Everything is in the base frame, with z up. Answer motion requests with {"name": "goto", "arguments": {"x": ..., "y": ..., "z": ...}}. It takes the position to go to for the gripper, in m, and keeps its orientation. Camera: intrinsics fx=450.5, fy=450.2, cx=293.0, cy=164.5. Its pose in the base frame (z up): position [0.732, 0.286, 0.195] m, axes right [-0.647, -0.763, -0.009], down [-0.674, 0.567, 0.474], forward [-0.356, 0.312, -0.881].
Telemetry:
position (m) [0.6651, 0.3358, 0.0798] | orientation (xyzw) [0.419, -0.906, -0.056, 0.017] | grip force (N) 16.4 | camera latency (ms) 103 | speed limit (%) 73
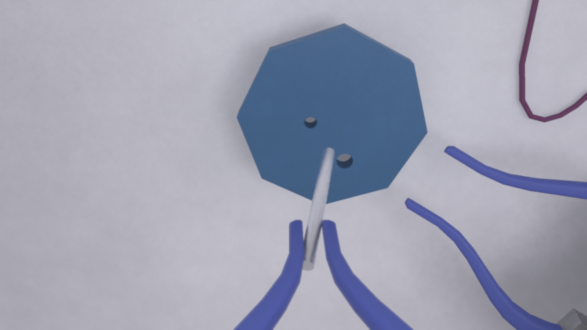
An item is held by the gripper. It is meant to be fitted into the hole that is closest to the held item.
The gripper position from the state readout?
[0.6651, 0.3358, 0.0798]

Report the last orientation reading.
[0.419, -0.906, -0.056, 0.017]

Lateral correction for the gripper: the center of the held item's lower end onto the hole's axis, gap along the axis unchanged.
{"name": "goto", "arguments": {"x": 0.6692, "y": 0.3404, "z": 0.0798}}

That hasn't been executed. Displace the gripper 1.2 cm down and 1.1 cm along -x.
{"name": "goto", "arguments": {"x": 0.6541, "y": 0.3358, "z": 0.0678}}
